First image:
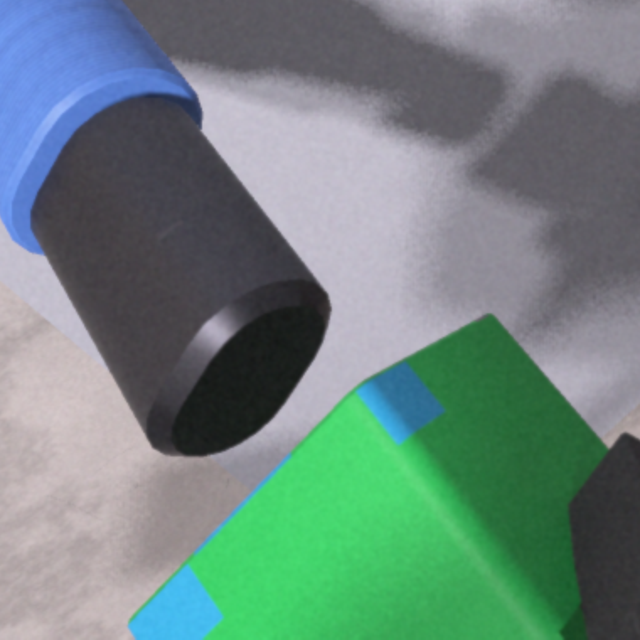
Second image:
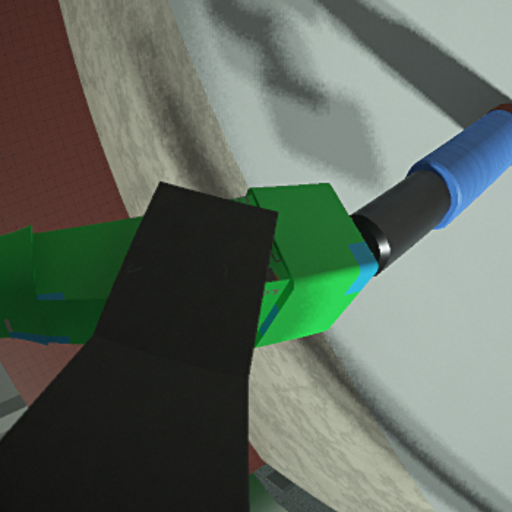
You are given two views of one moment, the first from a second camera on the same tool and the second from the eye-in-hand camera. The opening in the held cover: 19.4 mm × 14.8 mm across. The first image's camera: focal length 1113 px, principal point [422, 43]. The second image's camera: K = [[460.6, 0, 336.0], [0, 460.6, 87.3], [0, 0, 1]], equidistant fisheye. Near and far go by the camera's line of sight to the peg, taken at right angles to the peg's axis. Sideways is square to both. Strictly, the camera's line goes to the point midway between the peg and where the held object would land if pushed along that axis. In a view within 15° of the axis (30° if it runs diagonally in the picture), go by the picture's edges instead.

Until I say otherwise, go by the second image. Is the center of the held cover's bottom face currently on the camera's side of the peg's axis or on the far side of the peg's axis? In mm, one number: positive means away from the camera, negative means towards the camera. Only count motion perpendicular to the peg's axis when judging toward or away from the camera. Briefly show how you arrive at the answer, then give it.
The second image: leading end at [327, 259], peg at [358, 249]
The first image: leading end at [320, 457], peg at [250, 382]
Let g be the gap along the axis, d the offset away from the second image's camera, and s the offset downward in the second image
s ≈ -2.0 mm
In the second image it looks 6.5 mm out along the axis: 0.82 g + 0.57 d + 0.01 s = 6.5
In the first image it looks 1.2 mm across the axis (right is positive): 0.93 d - 0.37 s = 1.2
Solving: g = 7.6 mm, d = 0.5 mm
Answer: +0.5
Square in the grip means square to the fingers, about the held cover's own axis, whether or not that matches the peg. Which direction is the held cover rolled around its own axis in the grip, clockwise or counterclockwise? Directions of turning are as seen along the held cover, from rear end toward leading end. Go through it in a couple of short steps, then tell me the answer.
Across its leading end, its midline runs from [306, 219] to [351, 303]
Square in the fingers, that would run from [306, 219] to [350, 304]
So it's rolled about 2° counterclockwise
Answer: Counterclockwise
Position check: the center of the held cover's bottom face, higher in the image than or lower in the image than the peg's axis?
Higher
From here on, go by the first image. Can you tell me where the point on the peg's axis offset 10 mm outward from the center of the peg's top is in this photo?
[317, 484]
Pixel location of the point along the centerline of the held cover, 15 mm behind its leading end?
[454, 634]
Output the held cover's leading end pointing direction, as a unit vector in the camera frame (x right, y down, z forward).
[-0.64, -0.69, 0.32]
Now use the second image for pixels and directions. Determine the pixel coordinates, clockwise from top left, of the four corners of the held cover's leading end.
[328, 179], [381, 266], [326, 332], [287, 253]
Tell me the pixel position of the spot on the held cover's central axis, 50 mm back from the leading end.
[80, 289]
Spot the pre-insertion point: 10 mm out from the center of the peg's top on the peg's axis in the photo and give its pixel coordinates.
[326, 272]
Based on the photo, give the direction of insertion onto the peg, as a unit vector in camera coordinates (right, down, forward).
[0.69, -0.27, 0.67]
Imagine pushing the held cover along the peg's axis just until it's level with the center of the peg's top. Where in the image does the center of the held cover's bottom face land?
[352, 243]
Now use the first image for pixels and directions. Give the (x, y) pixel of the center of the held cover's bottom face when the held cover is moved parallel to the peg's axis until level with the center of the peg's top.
[269, 382]
